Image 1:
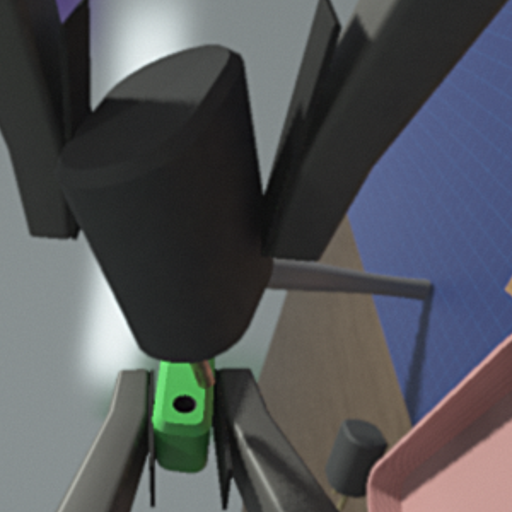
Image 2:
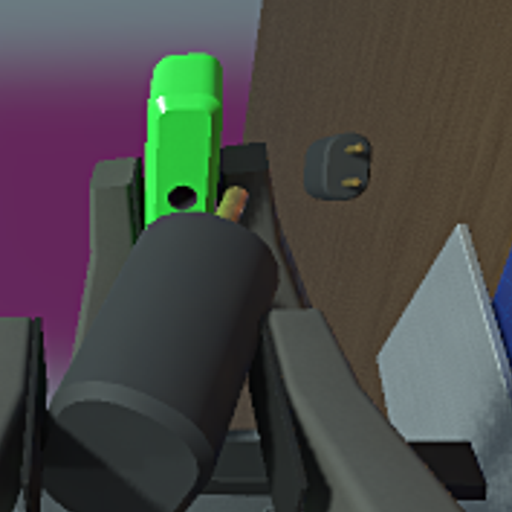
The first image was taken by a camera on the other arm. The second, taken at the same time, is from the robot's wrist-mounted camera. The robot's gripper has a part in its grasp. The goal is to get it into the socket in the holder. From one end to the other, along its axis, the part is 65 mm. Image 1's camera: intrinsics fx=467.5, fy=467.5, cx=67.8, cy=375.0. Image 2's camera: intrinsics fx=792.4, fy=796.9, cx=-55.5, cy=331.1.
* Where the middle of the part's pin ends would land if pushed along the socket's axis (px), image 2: (219, 218)
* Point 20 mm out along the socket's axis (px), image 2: (176, 294)
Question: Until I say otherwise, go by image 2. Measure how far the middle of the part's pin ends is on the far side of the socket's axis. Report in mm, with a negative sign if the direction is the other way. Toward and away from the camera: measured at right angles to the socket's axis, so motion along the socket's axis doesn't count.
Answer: -4
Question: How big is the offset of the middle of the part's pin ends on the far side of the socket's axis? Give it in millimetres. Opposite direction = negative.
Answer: -4
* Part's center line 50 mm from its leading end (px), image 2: (140, 406)
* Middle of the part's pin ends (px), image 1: (219, 353)
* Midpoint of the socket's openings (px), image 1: (187, 375)
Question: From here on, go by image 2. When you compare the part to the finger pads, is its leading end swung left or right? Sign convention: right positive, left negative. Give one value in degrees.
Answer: 21
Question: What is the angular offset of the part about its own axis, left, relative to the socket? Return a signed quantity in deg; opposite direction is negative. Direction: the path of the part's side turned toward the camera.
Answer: -18
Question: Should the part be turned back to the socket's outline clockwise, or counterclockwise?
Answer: counterclockwise
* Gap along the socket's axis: 4 mm
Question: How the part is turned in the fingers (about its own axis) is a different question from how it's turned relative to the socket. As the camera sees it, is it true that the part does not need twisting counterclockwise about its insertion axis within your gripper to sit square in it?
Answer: No
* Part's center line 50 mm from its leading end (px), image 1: (167, 182)
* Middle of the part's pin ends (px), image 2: (219, 229)
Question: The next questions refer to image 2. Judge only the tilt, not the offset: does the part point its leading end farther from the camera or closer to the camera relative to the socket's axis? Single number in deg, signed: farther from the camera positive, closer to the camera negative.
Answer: -3
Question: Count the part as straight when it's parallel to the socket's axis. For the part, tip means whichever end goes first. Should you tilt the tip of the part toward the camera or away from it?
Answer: away
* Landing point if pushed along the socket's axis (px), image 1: (218, 364)
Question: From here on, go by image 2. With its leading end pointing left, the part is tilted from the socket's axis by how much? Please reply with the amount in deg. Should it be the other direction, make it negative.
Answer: -14
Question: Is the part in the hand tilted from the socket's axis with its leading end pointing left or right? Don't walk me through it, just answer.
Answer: Right
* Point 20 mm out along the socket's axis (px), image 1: (189, 319)
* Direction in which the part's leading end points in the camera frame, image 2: [0.47, -0.67, 0.58]
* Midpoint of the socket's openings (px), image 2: (180, 235)
